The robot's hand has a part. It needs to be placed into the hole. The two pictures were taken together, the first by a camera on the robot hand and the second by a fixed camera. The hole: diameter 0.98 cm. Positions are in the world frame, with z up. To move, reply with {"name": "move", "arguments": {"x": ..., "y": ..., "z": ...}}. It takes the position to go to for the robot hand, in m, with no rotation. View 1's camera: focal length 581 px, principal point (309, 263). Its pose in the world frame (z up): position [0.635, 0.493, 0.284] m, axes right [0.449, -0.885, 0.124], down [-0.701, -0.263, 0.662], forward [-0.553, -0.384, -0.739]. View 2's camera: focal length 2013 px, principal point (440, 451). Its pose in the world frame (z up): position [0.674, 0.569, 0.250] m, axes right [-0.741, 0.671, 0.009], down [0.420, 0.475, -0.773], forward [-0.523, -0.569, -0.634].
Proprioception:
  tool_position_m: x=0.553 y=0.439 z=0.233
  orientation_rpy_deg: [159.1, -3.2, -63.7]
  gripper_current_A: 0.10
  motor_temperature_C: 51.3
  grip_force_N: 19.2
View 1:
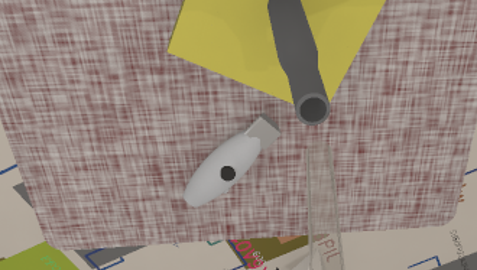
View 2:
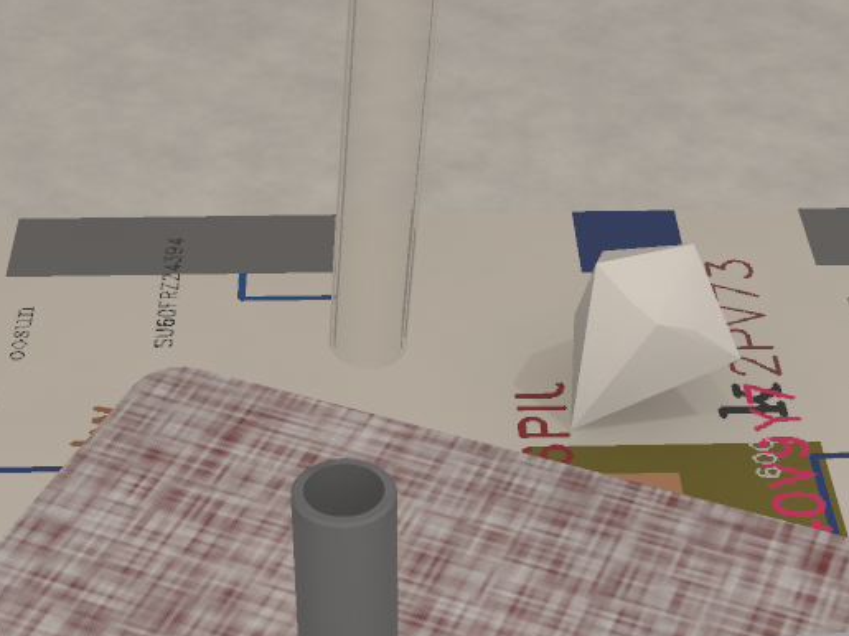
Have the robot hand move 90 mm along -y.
{"name": "move", "arguments": {"x": 0.553, "y": 0.349, "z": 0.233}}
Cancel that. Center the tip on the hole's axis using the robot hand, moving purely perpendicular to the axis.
{"name": "move", "arguments": {"x": 0.560, "y": 0.442, "z": 0.233}}
